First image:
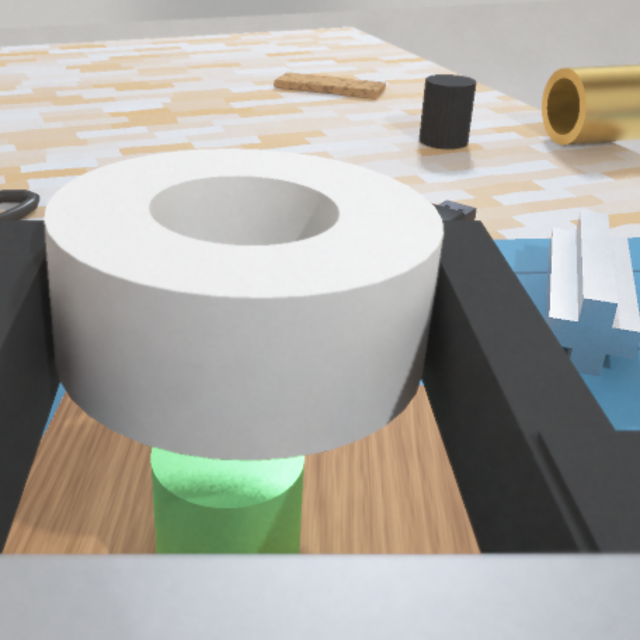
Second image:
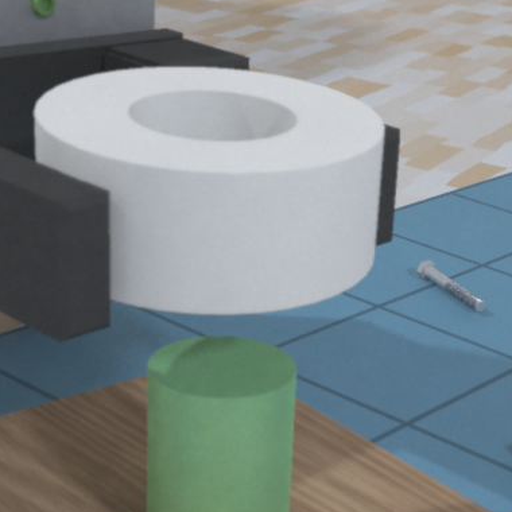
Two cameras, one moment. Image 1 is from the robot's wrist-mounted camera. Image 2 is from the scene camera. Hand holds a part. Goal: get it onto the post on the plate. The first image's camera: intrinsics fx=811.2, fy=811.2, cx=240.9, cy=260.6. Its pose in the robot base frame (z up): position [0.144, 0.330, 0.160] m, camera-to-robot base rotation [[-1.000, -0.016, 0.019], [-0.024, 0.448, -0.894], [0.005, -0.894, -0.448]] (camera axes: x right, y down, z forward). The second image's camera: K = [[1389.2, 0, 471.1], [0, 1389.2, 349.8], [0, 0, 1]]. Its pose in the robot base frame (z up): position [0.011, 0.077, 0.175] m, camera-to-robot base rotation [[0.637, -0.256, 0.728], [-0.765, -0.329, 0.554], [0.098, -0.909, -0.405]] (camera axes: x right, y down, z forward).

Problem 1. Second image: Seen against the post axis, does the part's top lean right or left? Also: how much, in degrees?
0.0 degrees

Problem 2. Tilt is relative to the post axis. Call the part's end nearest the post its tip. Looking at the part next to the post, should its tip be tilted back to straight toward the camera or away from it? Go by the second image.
Its tip should be tilted back toward the camera.

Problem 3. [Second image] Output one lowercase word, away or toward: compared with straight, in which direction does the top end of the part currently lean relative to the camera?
toward
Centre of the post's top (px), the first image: (227, 453)
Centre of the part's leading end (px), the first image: (239, 346)
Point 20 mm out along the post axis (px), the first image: (227, 343)
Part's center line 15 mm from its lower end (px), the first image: (242, 249)
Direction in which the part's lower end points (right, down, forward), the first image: [-0.03, 0.91, 0.42]
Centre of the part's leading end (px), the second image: (210, 245)
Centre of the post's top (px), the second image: (222, 365)
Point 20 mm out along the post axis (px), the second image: (226, 249)
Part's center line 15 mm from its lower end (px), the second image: (212, 153)
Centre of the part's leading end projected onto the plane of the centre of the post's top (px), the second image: (207, 365)
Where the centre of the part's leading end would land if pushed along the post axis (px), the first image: (238, 460)

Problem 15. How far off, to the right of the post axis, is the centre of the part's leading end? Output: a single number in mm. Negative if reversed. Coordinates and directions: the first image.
2
